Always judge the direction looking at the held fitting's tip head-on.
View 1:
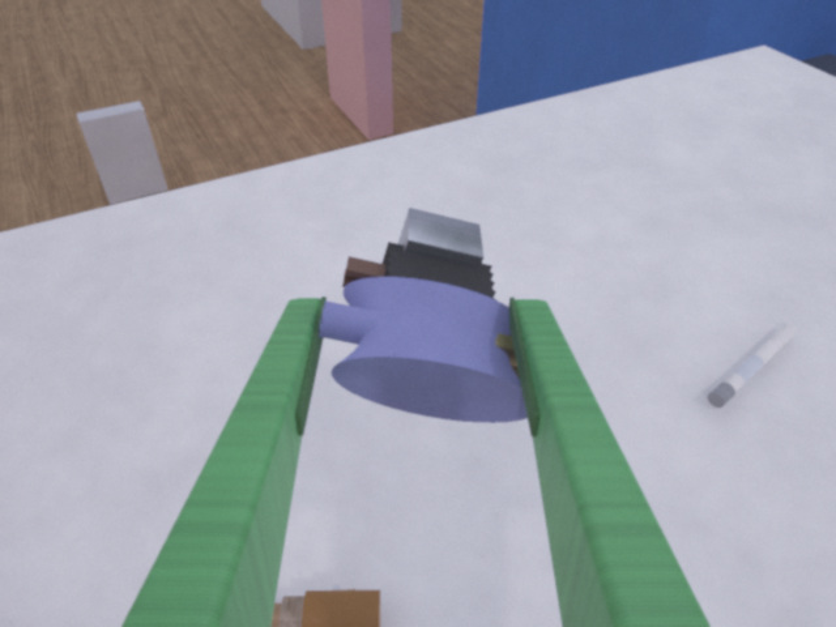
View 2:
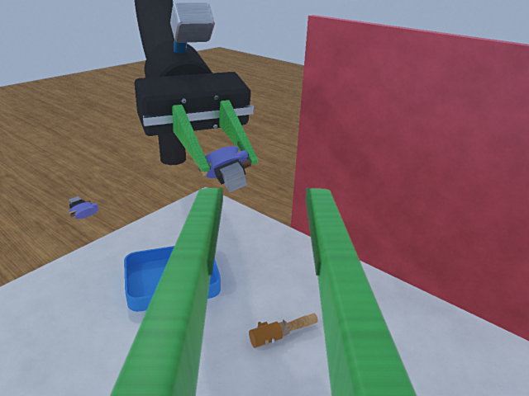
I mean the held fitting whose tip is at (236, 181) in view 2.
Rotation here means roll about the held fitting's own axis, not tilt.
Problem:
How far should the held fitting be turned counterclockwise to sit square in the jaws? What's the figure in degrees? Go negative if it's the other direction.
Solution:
-15
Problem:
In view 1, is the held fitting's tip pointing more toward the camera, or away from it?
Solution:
Away
